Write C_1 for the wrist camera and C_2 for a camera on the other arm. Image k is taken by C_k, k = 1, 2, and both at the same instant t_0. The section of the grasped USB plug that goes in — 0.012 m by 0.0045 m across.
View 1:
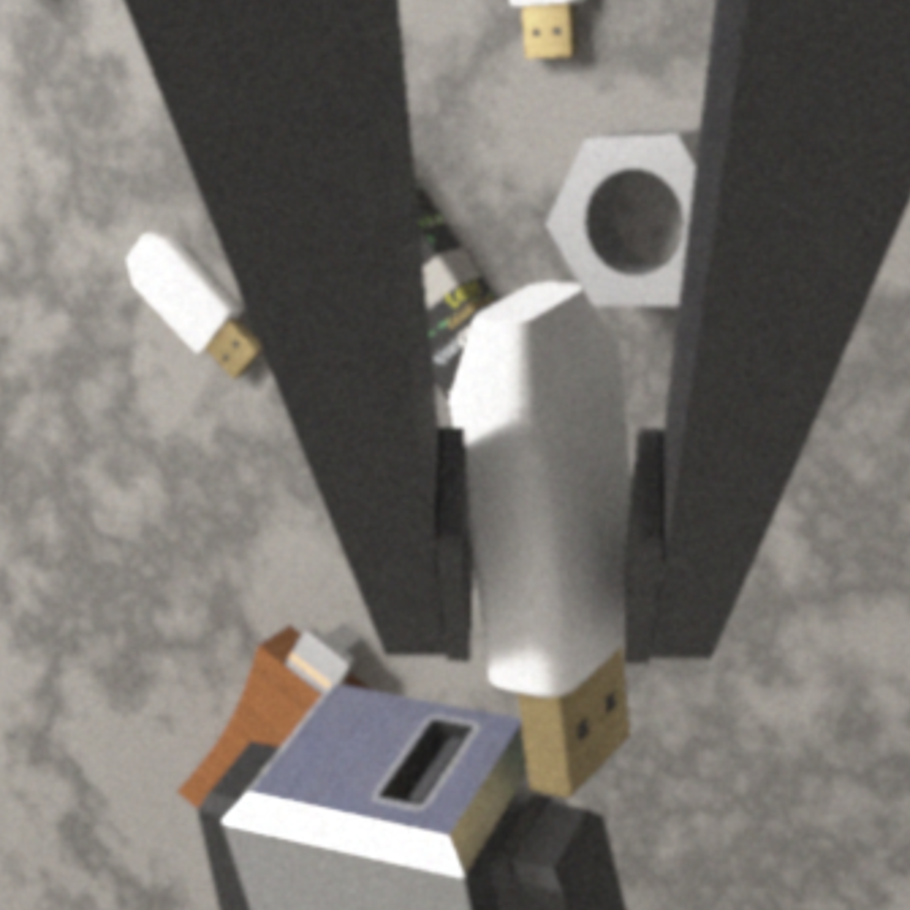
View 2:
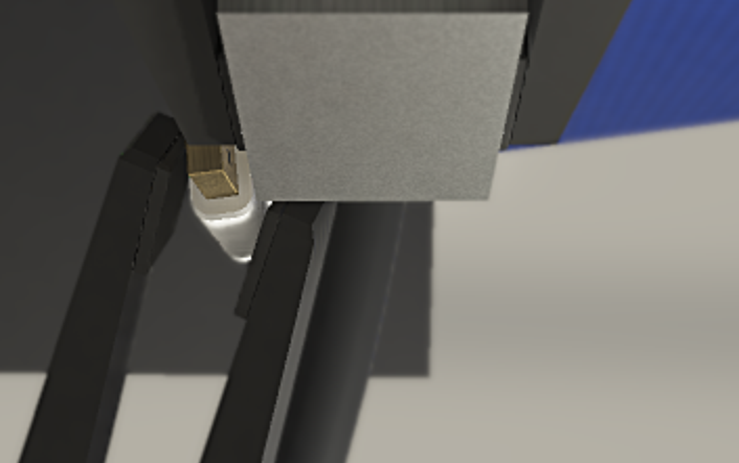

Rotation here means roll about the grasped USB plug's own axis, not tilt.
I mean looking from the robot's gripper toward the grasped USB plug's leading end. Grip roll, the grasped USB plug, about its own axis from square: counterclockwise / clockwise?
Clockwise

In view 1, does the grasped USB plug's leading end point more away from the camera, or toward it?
Away

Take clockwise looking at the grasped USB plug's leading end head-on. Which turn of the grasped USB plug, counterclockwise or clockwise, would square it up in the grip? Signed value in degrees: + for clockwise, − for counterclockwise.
30.5
